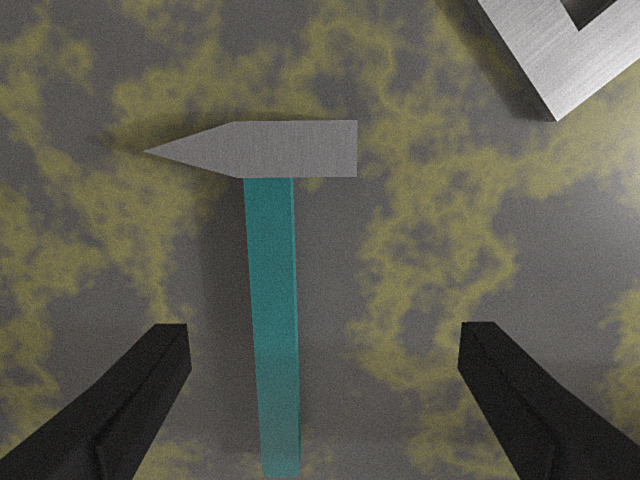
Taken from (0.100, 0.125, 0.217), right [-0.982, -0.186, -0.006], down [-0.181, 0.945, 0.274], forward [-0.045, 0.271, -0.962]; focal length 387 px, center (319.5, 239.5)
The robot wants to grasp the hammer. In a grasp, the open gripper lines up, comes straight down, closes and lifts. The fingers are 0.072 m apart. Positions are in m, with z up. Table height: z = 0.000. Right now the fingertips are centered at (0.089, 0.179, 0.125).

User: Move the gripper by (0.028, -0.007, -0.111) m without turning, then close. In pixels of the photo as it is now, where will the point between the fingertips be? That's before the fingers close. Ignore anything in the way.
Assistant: (273, 213)

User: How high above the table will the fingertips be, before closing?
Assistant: 0.014 m

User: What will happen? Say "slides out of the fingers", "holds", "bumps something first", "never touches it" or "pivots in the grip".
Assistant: holds

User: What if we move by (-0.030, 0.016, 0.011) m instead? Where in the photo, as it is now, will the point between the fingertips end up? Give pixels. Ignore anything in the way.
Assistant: (428, 443)

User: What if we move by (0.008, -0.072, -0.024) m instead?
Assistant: (344, 64)

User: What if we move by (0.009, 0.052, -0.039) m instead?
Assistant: (276, 401)

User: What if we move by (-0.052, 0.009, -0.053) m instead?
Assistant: (444, 317)
